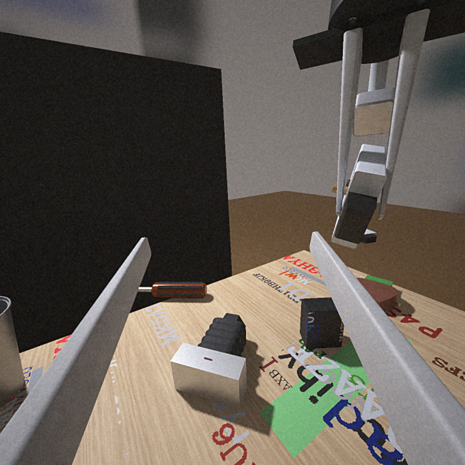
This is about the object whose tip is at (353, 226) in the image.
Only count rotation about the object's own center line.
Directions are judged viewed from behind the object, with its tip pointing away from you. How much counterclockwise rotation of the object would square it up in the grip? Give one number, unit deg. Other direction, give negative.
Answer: -12
